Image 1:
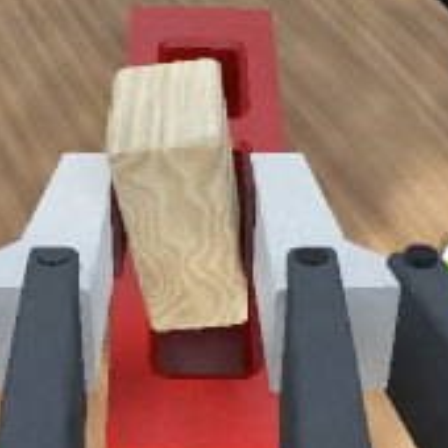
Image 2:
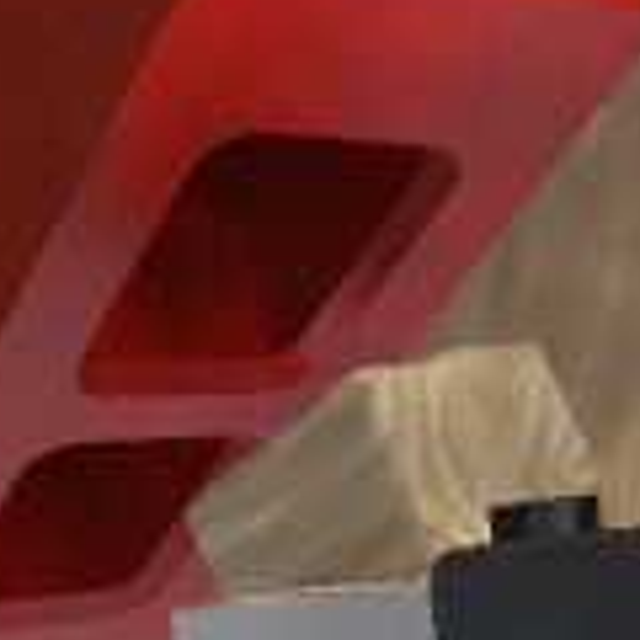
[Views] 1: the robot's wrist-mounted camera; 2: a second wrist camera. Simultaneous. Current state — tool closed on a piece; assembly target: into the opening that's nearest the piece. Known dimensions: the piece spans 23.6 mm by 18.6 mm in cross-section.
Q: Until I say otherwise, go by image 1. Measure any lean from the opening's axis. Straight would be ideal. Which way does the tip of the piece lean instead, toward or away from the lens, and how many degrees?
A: Toward the lens, 13°
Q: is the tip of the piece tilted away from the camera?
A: no
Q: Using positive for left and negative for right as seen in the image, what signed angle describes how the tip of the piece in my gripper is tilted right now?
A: -11°
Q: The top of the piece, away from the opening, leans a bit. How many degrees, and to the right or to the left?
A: 11° to the left
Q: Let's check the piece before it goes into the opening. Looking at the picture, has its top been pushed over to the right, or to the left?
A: Left
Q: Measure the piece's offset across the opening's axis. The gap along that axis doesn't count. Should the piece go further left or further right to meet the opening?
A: right
